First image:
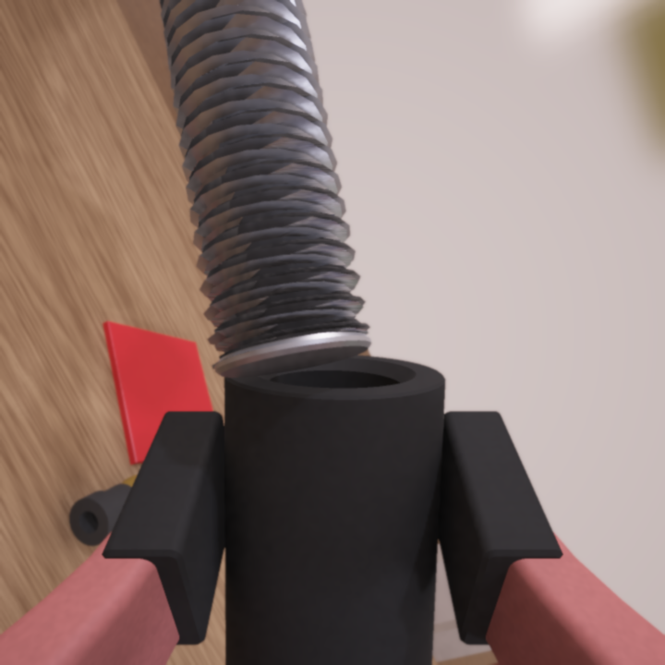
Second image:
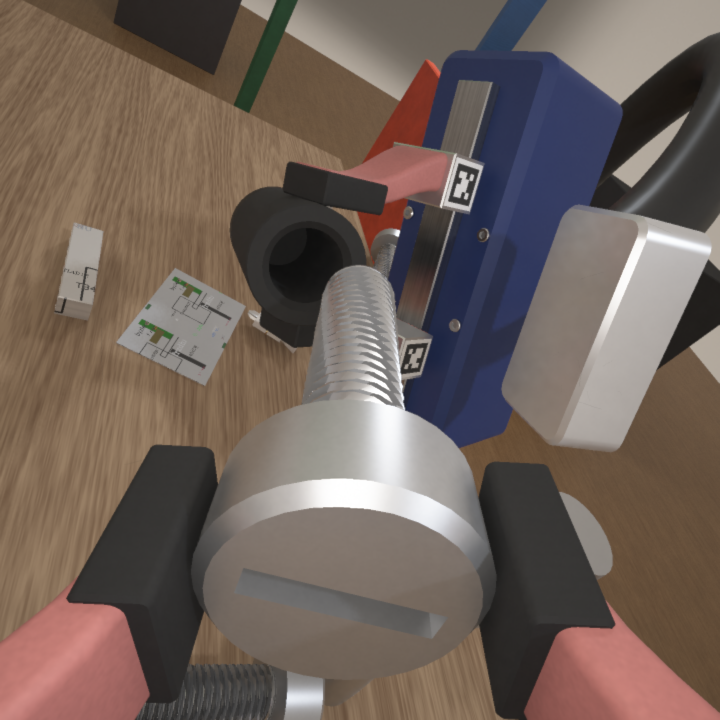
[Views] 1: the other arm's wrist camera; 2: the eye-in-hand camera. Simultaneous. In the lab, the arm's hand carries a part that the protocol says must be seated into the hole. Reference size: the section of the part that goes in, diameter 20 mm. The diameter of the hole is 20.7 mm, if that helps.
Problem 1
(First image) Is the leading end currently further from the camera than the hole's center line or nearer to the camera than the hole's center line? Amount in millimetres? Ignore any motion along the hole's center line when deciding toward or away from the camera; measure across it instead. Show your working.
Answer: The first image: leading end at [295, 362], hole at [334, 370]
The second image: leading end at [358, 297], hole at [308, 268]
Let g be the gap along the axis, d the offset away from the first image's camera, and s the offset to the right in the first image
s ≈ -5.4 mm
In the first image it looks 0.8 mm out along the axis: 0.98 g + 0.19 d + 0.01 s = 0.8
In the second image it looks 15.2 mm out along the axis: 0.29 g - 0.76 d - 0.58 s = 15.2
Solving: g = 3.7 mm, d = -14.5 mm
So: 14.5 mm nearer
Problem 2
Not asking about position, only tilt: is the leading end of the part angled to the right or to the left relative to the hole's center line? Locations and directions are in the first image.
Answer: right
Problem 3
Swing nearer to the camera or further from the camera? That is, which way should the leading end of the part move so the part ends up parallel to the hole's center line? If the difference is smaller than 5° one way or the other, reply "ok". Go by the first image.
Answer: further
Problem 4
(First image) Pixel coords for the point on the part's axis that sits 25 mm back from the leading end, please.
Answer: [262, 175]
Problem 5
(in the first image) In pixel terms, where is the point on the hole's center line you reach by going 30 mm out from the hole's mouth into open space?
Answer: [339, 169]
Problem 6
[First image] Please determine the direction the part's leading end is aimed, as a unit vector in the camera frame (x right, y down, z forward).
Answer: [0.19, 0.97, -0.16]
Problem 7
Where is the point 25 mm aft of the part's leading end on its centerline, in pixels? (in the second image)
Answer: [356, 340]
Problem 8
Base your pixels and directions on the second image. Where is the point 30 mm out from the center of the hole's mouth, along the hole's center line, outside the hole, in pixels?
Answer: [336, 297]
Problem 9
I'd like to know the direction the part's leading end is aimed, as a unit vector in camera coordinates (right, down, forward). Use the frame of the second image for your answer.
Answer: [0.02, -0.51, 0.86]
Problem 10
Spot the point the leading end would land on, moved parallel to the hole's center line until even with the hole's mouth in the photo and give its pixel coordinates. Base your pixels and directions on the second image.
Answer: [354, 293]
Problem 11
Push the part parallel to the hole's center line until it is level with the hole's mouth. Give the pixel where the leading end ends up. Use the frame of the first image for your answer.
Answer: [295, 391]
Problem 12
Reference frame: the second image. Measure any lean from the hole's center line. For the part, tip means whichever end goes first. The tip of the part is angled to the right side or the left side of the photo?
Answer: It is angled to the right side.
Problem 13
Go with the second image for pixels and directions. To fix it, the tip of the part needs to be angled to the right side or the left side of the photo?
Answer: It needs to be angled to the left side.
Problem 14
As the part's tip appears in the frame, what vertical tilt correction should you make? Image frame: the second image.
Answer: Tip tilted down
